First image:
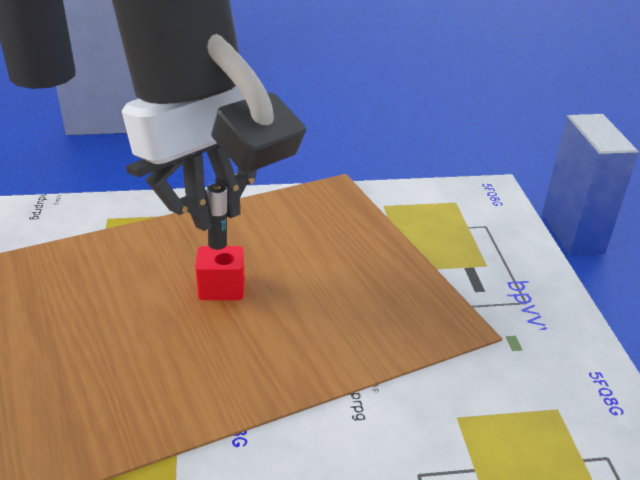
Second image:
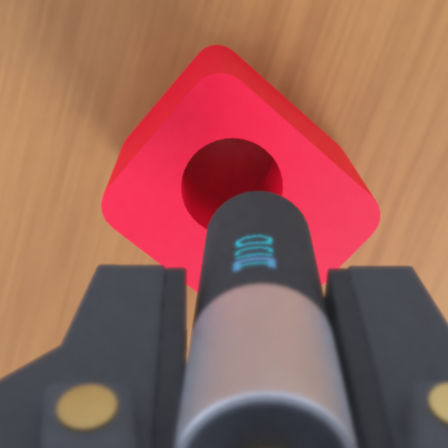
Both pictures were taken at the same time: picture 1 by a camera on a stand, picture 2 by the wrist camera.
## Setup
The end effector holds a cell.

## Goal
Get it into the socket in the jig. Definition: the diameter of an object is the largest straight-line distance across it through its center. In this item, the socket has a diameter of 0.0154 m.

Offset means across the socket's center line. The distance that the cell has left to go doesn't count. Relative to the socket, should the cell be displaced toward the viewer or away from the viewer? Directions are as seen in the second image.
Toward the viewer
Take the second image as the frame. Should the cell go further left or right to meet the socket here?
left
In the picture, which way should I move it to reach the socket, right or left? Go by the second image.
left
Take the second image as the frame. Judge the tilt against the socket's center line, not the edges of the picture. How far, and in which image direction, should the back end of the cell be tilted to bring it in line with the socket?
3° to the right
